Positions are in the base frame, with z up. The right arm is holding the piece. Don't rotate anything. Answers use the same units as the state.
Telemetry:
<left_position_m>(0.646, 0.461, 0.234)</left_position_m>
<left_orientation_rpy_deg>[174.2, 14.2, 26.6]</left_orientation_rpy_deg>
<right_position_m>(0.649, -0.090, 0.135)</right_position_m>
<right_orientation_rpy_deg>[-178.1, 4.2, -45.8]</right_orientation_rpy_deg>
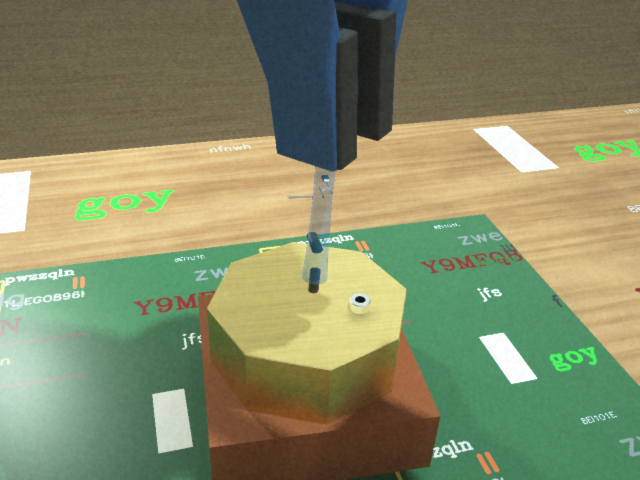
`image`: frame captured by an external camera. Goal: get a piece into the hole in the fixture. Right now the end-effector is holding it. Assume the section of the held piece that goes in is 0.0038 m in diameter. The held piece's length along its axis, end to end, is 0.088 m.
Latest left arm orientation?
[174.2, 14.2, 26.6]
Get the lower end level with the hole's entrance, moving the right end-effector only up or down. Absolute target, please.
(0.649, -0.090, 0.120)
